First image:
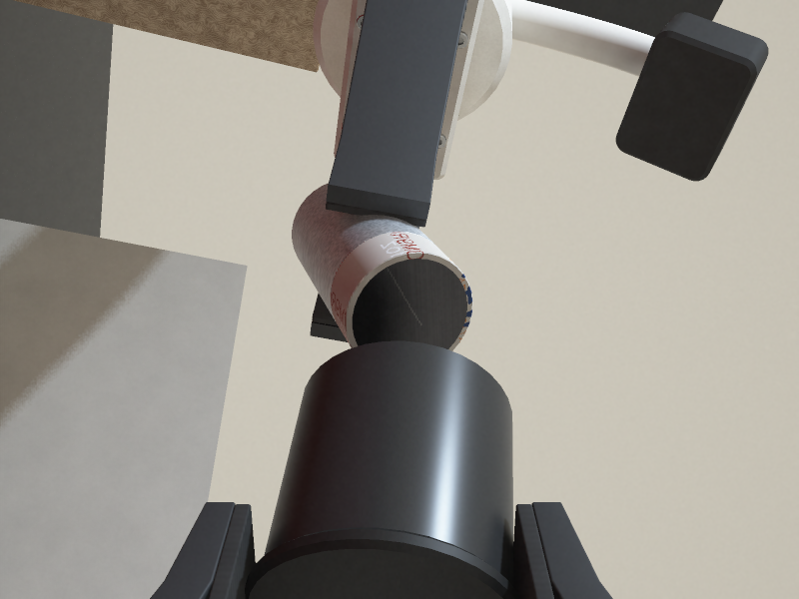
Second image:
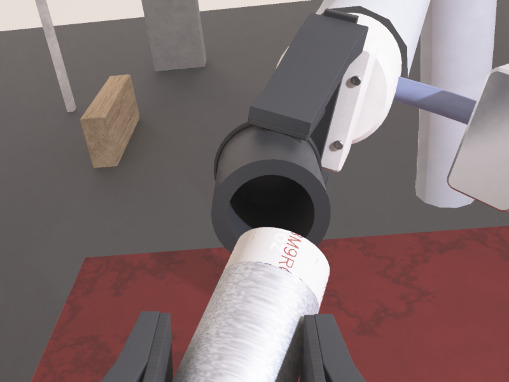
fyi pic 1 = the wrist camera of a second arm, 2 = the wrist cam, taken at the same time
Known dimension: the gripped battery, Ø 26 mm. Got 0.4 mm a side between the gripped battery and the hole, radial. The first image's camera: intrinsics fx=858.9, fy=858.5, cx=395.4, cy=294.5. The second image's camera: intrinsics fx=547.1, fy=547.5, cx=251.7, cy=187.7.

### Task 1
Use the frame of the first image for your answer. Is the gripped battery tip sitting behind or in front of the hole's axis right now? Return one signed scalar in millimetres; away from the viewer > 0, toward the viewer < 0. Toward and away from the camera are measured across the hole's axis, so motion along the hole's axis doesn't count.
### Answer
-2
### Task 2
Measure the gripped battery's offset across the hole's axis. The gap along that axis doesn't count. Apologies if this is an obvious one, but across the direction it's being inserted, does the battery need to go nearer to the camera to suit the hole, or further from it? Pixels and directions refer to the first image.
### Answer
further
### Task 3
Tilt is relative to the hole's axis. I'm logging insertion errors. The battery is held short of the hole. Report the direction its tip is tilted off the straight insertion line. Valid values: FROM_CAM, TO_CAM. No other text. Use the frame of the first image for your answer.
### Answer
TO_CAM
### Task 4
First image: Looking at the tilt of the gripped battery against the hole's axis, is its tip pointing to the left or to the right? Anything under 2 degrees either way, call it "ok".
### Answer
Right
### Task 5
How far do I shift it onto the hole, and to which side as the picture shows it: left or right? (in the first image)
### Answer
1 mm to the right
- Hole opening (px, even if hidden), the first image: [406, 417]
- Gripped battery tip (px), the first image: [411, 315]
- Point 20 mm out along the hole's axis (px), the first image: [415, 338]
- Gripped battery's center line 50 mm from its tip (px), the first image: [344, 230]
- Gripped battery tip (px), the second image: [282, 260]
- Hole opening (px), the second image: [270, 215]
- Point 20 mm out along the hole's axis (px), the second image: [273, 248]
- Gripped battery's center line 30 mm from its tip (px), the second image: [244, 359]
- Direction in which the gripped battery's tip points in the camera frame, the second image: [0.32, -0.67, 0.67]
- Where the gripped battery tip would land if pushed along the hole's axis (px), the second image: [278, 219]
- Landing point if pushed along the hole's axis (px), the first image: [399, 407]
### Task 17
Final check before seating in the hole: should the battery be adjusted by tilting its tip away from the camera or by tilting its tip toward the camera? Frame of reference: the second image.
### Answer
It should be adjusted by tilting its tip 20° away from the camera.
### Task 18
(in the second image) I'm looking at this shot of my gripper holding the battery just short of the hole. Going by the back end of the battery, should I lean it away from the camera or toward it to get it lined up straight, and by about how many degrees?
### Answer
Toward the camera, 20°
